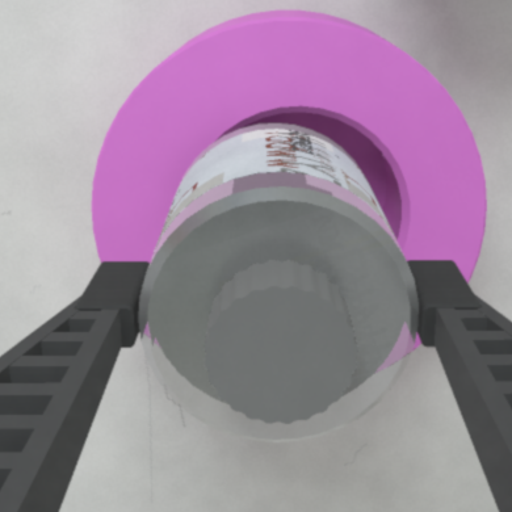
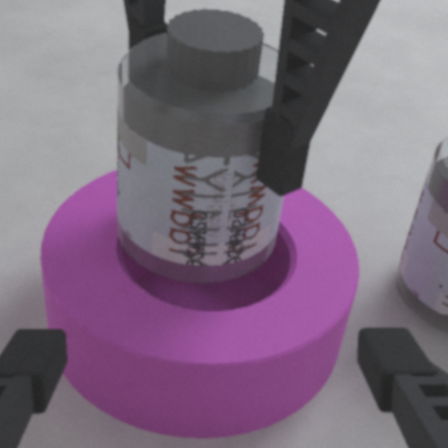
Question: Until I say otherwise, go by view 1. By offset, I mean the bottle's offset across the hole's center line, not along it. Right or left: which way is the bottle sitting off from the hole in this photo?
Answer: left
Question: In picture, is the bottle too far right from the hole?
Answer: No
